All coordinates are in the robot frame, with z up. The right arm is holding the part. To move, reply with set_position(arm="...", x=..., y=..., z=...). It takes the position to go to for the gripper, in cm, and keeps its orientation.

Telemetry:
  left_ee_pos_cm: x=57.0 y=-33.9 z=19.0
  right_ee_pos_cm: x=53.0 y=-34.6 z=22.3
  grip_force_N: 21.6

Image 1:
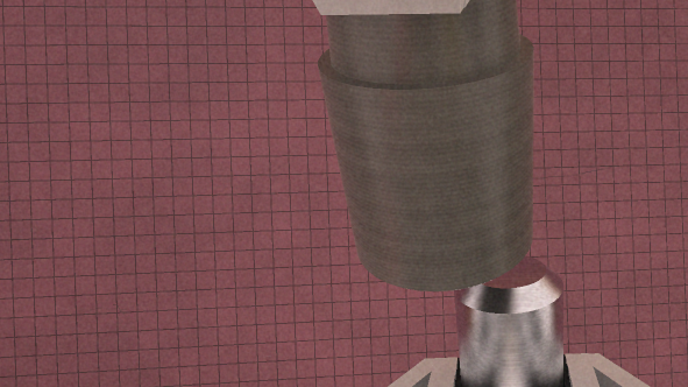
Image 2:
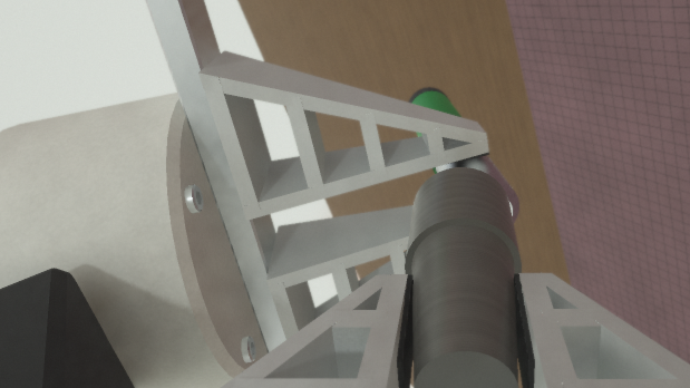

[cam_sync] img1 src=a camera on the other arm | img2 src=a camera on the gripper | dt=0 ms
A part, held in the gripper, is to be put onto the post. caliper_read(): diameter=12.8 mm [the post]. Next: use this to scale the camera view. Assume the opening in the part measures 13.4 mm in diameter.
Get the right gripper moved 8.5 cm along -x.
set_position(arm="right", x=44.5, y=-34.6, z=22.3)
